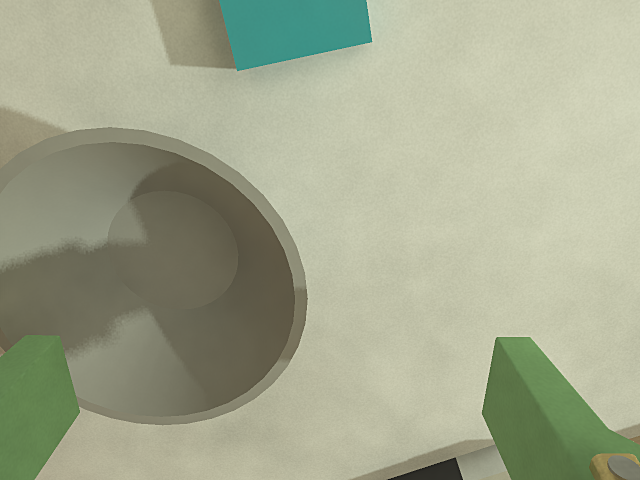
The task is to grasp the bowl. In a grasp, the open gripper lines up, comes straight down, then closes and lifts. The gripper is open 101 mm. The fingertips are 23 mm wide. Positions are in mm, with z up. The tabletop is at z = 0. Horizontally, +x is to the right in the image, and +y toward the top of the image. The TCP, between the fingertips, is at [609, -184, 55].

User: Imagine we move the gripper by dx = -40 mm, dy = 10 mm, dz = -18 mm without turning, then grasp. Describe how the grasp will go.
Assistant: The fingers miss it, and close on air.
